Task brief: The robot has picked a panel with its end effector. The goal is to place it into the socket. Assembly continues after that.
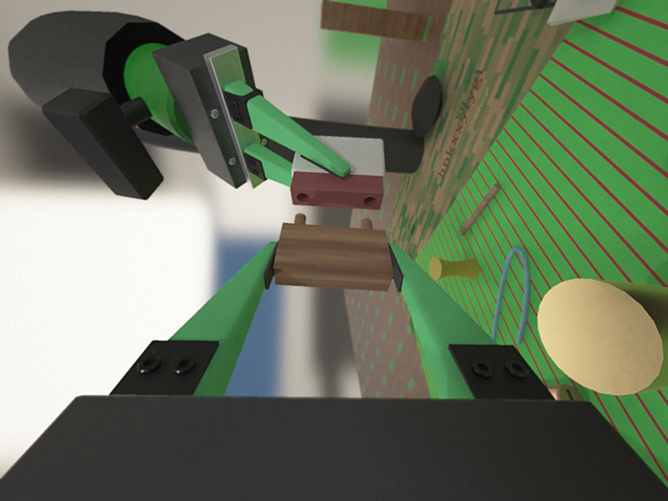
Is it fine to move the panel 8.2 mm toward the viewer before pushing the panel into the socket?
No. Swing the panel's rear end 2.9° to the left and 9.8° away from the viewer, pivoting on its leading end. Turn it 4.5° anticlockwise, as seen from its rear end. Then make that move, and slide it straight in.

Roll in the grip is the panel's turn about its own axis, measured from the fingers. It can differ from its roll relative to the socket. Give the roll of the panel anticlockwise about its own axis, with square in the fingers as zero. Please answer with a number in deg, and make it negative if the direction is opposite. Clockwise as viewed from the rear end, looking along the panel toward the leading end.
-4.3

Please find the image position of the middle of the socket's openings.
[336, 199]

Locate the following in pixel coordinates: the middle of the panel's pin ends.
[333, 219]

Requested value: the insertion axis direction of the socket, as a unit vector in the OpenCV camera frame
[0.07, -0.83, 0.55]

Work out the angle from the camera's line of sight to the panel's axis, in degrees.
39.9

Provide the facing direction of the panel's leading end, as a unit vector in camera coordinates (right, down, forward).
[0.00, -0.73, 0.69]

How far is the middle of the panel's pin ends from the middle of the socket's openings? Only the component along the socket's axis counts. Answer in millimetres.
7.1 mm

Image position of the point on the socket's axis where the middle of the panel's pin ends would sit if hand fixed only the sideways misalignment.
[335, 209]

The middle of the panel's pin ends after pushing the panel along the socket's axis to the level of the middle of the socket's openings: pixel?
[334, 209]

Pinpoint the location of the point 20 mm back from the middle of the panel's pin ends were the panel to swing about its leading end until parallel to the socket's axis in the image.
[331, 249]
